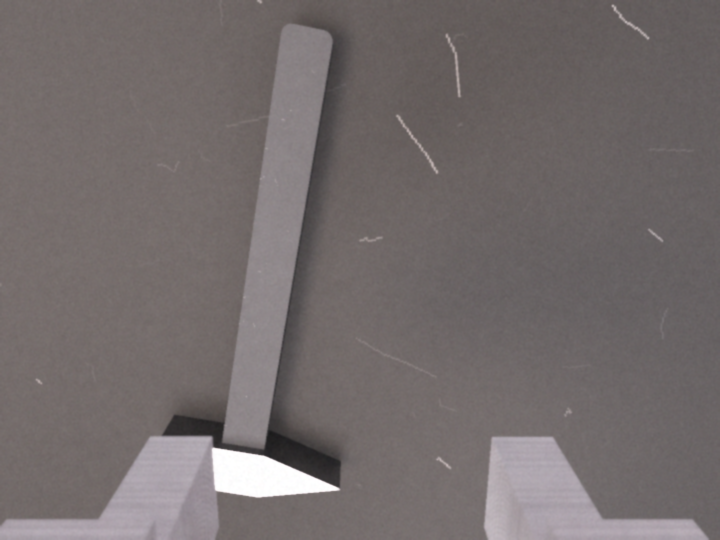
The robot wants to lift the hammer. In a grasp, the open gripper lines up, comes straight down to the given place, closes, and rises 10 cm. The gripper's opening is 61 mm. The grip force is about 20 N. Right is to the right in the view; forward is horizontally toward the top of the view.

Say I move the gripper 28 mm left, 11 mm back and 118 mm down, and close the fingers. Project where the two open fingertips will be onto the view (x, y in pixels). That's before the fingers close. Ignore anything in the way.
[217, 328] and [358, 328]

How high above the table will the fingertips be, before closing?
9 mm

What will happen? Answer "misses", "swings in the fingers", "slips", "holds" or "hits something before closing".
holds

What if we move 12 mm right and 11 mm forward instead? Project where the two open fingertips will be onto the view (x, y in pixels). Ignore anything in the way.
[267, 437] and [544, 437]

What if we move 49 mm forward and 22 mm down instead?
[223, 246] and [479, 247]

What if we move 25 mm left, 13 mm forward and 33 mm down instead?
[150, 363] and [371, 363]

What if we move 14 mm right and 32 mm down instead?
[294, 408] and [512, 408]

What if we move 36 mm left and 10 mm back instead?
[59, 518] and [326, 518]

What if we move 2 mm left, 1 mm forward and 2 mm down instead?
[211, 472] and [477, 472]

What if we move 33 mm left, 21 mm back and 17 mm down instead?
[110, 509] and [341, 509]

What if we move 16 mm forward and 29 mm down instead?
[237, 359] and [466, 360]
